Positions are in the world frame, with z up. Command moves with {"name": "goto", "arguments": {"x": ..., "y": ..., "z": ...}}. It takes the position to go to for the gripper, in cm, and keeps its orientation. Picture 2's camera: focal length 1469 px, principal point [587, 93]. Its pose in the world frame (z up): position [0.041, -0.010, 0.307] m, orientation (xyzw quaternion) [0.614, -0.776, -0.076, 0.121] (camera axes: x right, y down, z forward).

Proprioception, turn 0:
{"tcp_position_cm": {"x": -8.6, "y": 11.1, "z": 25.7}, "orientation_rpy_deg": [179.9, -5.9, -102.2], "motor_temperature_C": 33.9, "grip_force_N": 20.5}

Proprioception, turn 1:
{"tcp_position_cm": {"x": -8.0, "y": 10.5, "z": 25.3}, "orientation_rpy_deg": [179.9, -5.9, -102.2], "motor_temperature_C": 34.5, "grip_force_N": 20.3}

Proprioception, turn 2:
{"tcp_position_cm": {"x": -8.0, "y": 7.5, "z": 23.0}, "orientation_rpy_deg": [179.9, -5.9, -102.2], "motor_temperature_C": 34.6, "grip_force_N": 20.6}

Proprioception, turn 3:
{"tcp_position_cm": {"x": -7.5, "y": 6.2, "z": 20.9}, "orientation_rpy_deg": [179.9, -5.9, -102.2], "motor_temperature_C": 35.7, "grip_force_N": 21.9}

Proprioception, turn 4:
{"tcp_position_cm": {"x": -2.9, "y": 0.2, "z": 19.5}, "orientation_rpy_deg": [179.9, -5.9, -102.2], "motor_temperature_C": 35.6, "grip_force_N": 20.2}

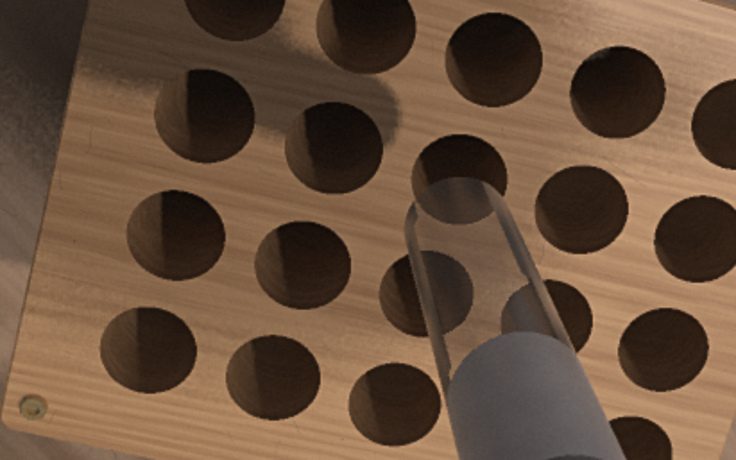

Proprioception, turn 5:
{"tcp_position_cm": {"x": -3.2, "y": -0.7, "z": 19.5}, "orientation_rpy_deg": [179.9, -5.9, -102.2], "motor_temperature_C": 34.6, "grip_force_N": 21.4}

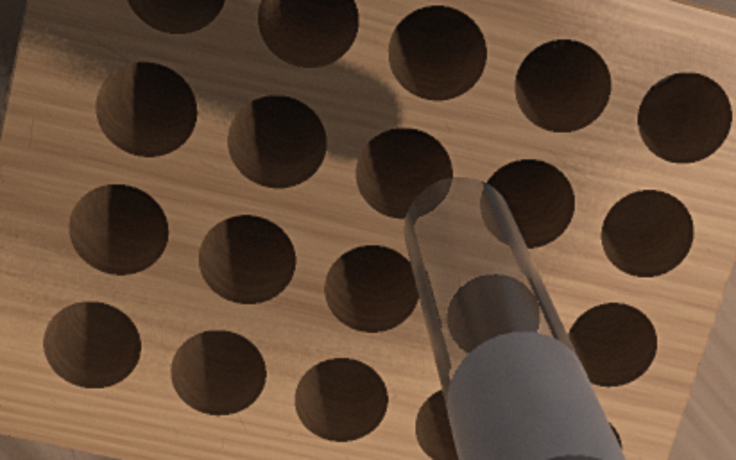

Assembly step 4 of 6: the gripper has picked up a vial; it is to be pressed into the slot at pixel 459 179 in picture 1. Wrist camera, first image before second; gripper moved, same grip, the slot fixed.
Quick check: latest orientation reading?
[179.9, -5.9, -102.2]

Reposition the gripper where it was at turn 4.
{"name": "goto", "arguments": {"x": -2.9, "y": 0.2, "z": 19.5}}
